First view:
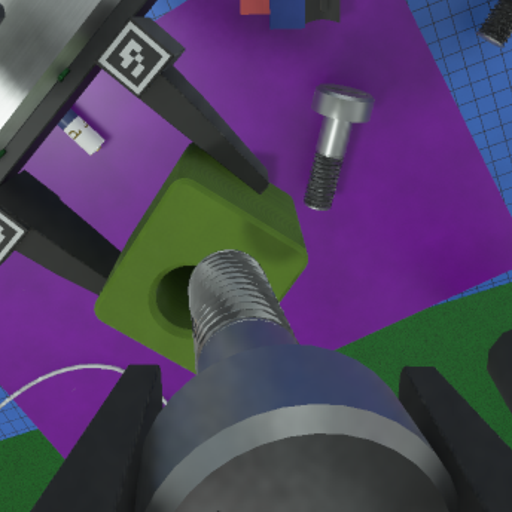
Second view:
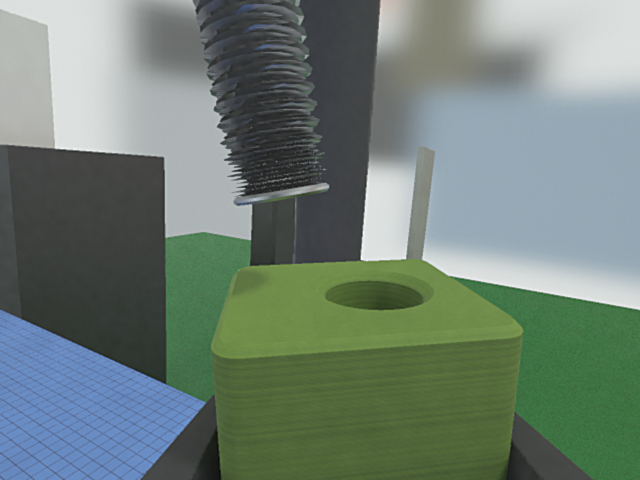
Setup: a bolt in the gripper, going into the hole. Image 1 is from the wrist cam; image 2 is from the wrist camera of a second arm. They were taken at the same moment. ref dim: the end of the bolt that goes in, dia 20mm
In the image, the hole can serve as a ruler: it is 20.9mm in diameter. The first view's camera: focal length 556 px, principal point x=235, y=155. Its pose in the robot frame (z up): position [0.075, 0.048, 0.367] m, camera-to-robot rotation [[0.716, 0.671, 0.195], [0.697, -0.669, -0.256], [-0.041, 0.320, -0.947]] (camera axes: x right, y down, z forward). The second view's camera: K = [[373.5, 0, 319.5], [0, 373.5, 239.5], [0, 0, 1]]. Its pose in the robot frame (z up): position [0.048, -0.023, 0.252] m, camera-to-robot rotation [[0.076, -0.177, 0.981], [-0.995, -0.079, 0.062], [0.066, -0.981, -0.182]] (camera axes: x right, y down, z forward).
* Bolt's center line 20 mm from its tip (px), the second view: x=263, y=94
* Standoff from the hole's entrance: 19.5 mm
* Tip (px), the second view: x=282, y=197
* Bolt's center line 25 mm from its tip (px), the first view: x=240, y=333
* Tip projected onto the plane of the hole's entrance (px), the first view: x=229, y=253
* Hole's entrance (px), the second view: x=373, y=287

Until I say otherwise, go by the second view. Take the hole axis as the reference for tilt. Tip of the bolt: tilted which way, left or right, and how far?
9° to the right

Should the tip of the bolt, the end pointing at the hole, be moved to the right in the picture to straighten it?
No
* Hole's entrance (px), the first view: x=190, y=301
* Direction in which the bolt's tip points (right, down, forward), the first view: [-0.12, -0.16, 0.98]
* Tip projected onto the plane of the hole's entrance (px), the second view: x=285, y=290

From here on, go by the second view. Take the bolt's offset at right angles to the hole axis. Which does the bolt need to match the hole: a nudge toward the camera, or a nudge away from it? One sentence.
It needs a nudge away from the camera.

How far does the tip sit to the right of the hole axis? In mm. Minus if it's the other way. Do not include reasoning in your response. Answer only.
-18.9

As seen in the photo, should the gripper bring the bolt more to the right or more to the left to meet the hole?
It should bring it more to the right.
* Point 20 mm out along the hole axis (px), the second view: x=375, y=193
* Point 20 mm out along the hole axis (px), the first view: x=183, y=340

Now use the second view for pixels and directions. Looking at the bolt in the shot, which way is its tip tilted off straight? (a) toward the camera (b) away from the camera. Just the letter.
a

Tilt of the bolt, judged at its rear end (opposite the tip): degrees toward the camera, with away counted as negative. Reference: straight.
-3°
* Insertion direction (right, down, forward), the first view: [0.02, -0.24, 0.97]
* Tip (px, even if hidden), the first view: x=227, y=285

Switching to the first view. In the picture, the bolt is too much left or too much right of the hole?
Too much right

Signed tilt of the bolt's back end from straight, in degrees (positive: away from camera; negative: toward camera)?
-6°

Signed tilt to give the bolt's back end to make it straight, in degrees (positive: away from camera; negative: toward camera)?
+6°
